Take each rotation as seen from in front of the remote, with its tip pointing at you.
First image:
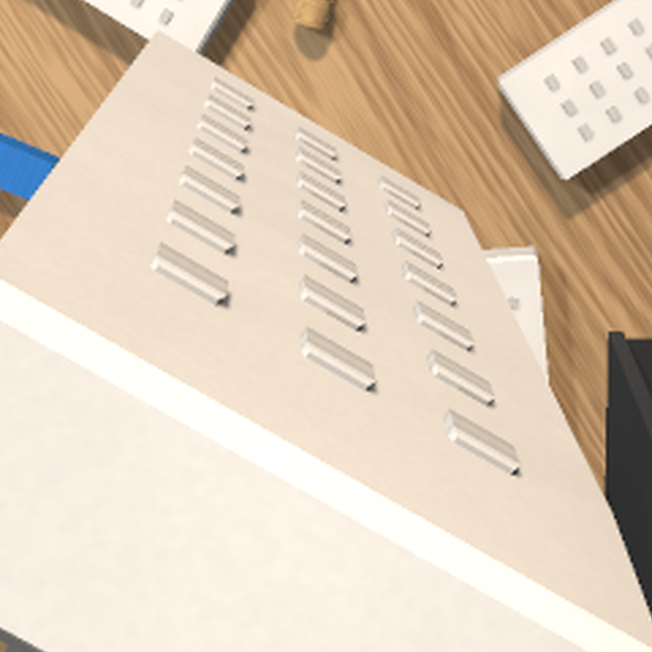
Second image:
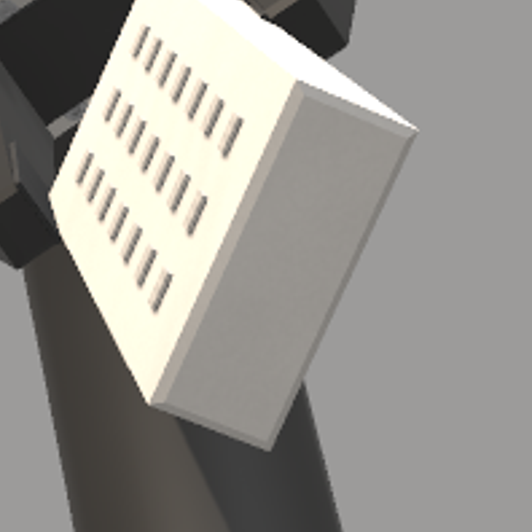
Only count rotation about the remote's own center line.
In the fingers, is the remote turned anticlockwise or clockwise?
anticlockwise
